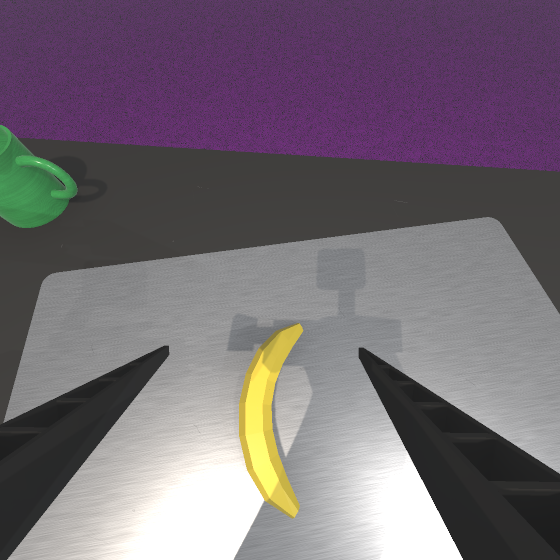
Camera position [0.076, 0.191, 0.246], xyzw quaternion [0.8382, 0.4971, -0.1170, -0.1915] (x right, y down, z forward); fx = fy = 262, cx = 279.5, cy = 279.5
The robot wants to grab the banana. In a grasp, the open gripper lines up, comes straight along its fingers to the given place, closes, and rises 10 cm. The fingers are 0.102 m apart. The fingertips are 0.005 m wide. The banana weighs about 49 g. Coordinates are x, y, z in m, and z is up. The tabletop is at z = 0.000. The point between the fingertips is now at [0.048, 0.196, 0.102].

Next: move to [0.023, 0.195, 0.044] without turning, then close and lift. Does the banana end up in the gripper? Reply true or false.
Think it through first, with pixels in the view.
Open fingertips: [186, 337] and [318, 338]
Their height above the table: 0.044 m
Way in: clear.
Between the pads: nothing. They close 0.034 m to the side of it.
Answer: false

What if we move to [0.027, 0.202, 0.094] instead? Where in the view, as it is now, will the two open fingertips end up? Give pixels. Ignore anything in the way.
[173, 316] and [342, 318]

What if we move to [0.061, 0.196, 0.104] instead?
[175, 372] and [375, 374]
